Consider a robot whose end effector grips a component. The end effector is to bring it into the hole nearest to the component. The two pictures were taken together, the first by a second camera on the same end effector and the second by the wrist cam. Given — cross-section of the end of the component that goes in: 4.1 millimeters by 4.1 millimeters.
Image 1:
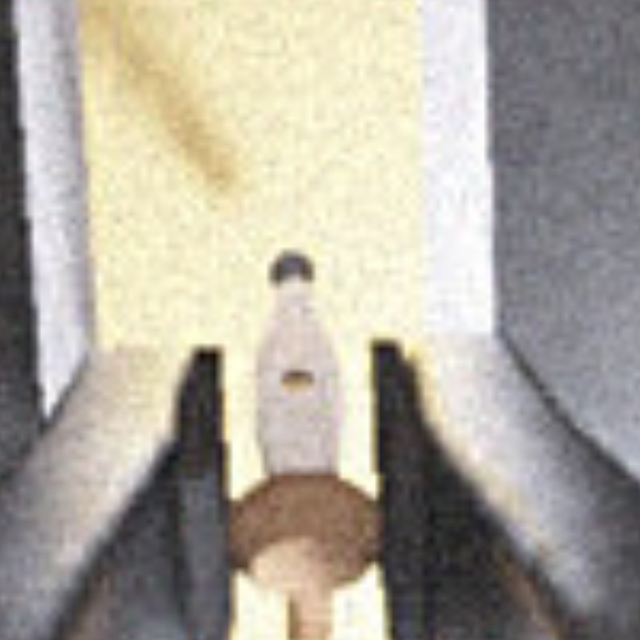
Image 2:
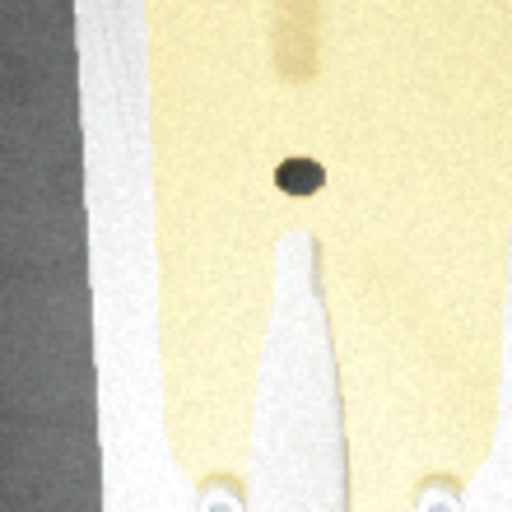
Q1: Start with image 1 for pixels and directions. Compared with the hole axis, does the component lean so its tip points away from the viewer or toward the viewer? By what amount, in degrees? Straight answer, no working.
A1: 0°
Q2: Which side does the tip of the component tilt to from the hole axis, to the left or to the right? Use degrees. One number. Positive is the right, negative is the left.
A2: 0
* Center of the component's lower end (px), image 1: (293, 300)
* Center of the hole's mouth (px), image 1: (292, 272)
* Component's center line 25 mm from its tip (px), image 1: (297, 384)
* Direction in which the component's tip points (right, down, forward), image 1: [-0.04, -0.17, 0.98]
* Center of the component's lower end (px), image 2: (299, 249)
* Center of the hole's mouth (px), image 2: (299, 176)
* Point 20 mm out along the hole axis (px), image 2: (299, 332)
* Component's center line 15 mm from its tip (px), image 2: (299, 376)
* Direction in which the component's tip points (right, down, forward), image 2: [0.00, -0.44, 0.90]
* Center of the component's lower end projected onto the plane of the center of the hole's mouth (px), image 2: (299, 176)
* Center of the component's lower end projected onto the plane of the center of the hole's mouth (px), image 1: (292, 272)
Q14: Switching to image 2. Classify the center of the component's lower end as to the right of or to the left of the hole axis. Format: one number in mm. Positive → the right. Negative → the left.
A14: 0.0
